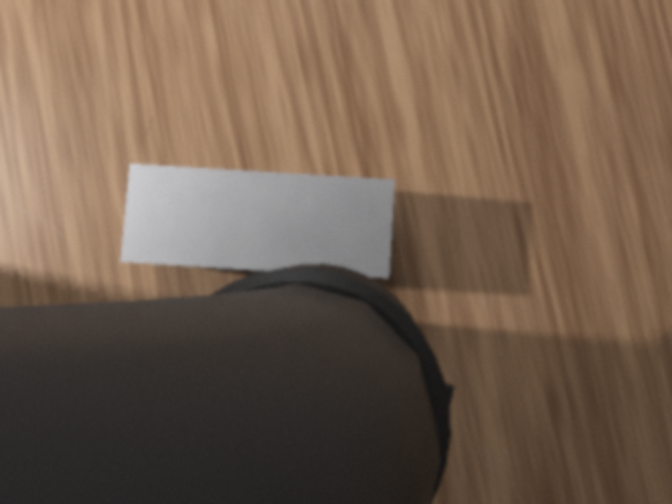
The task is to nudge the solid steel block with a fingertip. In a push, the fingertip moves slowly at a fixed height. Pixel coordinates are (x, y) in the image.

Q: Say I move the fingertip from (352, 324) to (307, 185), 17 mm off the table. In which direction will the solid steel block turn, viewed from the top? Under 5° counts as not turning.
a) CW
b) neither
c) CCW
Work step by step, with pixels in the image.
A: In the image, it goes mostly up.
The center of mass is at (267, 222). Projected to the push's height, it's at (271, 223).
The push's line passes right of the center of mass.
Pushing up, right of the center of mass, turns it counterclockwise.
Answer: c
